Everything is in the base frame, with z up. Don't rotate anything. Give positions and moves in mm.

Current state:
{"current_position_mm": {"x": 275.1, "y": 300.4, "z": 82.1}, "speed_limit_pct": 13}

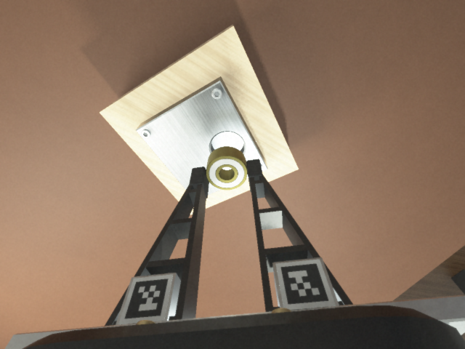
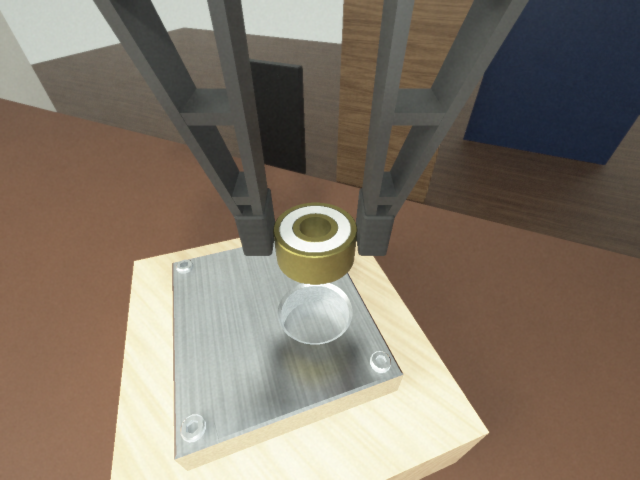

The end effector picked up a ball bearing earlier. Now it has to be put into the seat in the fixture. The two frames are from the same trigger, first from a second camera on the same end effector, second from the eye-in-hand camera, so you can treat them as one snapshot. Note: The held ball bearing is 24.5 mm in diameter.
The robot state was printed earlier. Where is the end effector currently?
{"x": 275.1, "y": 300.4, "z": 82.1}
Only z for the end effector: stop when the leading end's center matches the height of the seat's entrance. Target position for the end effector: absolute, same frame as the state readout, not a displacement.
{"x": 275.1, "y": 300.4, "z": 56.3}
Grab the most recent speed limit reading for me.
13%
